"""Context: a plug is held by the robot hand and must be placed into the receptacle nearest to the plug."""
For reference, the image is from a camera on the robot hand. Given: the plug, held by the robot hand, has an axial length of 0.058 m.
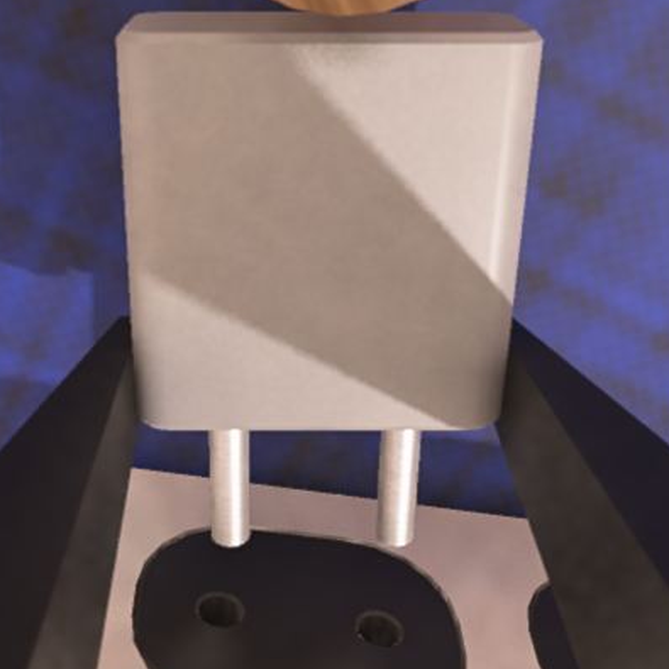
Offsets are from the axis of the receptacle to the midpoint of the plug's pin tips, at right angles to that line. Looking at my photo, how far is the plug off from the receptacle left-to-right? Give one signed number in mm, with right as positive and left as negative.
-0.9 mm
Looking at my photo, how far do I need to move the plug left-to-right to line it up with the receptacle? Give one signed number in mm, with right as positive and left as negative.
+0.9 mm
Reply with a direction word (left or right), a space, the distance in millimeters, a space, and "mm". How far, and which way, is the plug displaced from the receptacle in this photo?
left 0.9 mm
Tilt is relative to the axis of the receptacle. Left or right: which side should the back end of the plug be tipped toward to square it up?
Right
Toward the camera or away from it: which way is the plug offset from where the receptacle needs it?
Away
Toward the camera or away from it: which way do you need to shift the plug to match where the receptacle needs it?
Toward
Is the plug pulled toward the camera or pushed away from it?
pushed
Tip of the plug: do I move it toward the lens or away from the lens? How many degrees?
Away from the lens, 4.5°
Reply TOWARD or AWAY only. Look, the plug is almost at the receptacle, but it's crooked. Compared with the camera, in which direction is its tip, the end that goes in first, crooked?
TOWARD
